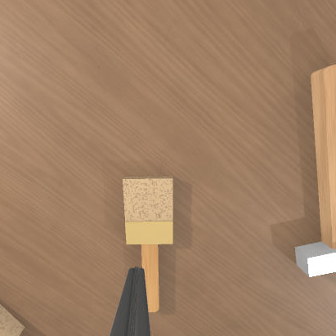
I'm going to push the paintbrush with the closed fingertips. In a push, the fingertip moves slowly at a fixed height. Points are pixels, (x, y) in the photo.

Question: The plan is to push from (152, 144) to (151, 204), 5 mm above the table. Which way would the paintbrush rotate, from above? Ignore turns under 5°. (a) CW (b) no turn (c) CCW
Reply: b
